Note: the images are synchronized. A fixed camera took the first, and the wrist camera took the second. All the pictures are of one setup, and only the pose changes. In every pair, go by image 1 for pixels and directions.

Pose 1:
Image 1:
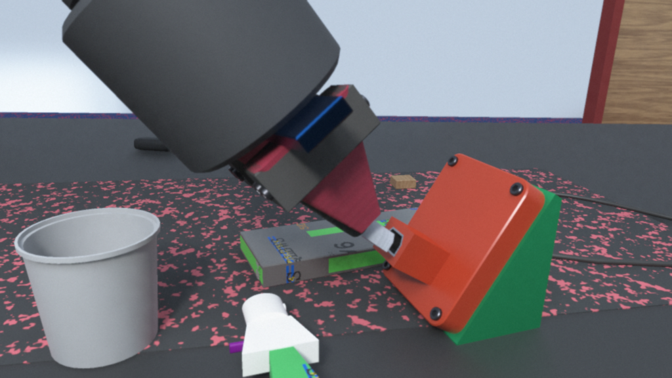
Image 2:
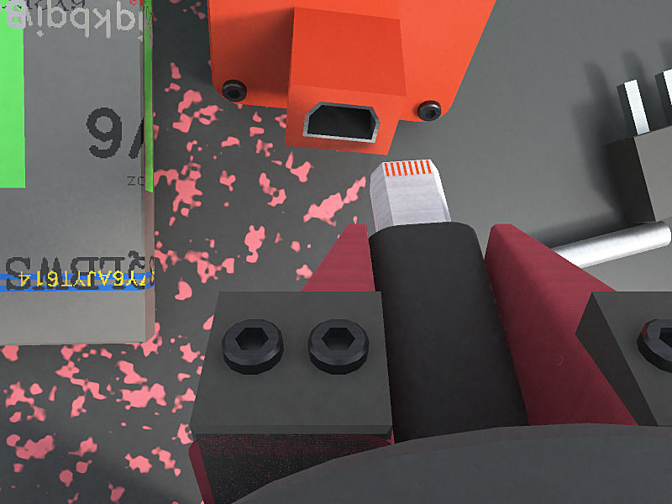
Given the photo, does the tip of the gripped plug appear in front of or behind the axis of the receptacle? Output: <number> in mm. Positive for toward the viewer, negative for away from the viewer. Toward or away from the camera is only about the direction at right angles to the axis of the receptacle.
12

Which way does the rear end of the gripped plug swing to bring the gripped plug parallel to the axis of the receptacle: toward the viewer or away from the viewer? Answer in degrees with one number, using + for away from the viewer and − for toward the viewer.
5

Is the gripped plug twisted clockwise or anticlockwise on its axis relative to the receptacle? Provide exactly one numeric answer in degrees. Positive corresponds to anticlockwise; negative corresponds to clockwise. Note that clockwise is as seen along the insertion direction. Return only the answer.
8

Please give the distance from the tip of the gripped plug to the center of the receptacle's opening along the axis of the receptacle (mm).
13 mm

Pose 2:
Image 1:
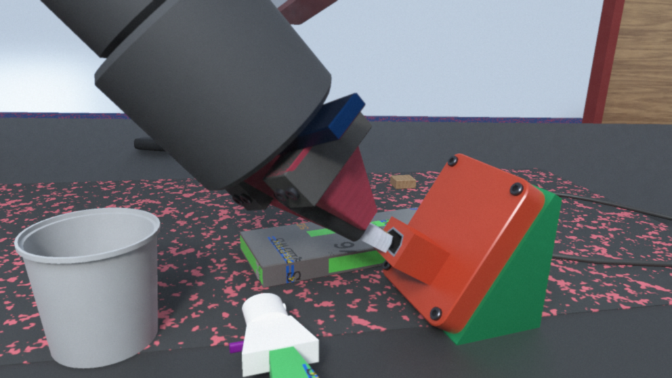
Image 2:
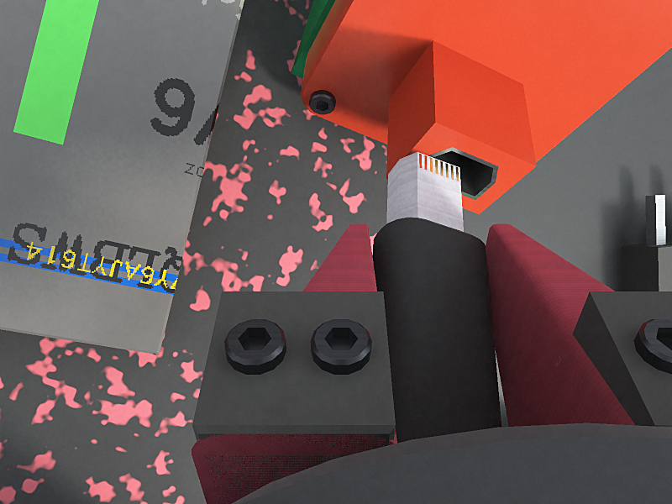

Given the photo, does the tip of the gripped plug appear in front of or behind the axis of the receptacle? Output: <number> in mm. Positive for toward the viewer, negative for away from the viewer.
-6

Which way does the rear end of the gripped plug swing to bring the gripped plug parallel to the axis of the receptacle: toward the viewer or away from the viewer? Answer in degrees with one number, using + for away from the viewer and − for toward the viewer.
0

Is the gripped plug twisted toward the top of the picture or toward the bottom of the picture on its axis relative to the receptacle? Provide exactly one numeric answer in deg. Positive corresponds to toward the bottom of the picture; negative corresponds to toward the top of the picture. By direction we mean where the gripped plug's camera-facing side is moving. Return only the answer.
-3

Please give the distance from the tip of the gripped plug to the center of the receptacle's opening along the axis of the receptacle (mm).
0 mm
